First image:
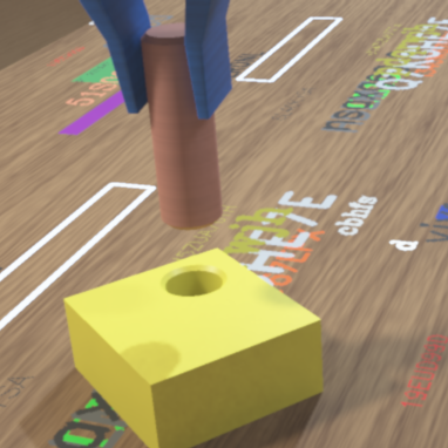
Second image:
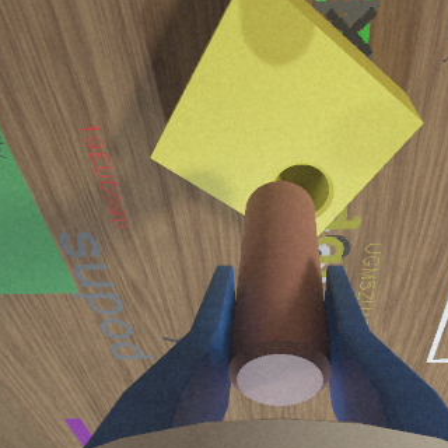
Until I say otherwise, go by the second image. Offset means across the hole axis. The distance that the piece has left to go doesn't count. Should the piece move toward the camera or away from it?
away
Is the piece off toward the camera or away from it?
toward
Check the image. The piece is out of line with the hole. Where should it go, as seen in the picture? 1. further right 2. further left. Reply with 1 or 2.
1
